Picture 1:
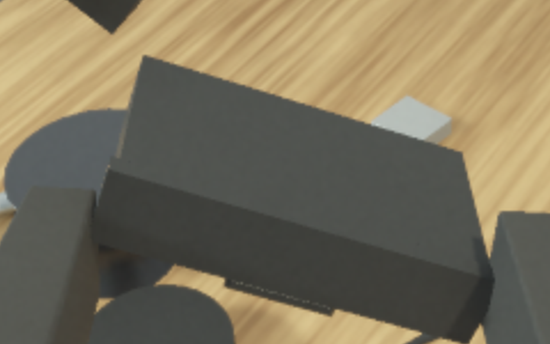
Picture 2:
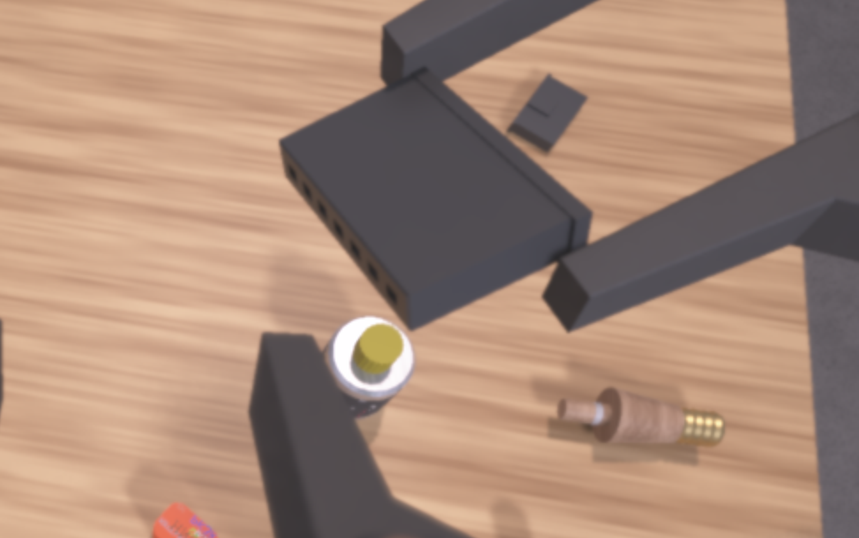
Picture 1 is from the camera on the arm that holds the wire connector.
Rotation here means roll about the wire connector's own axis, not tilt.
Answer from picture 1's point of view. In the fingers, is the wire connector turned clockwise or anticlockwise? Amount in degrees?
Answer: 16° clockwise
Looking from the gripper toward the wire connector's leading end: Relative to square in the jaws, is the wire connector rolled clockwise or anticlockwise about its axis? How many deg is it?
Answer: 16° clockwise
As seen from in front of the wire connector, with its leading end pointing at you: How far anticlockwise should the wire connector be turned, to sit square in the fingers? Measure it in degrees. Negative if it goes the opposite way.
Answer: -16
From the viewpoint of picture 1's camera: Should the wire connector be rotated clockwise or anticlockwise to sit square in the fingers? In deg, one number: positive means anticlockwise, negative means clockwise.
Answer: 16
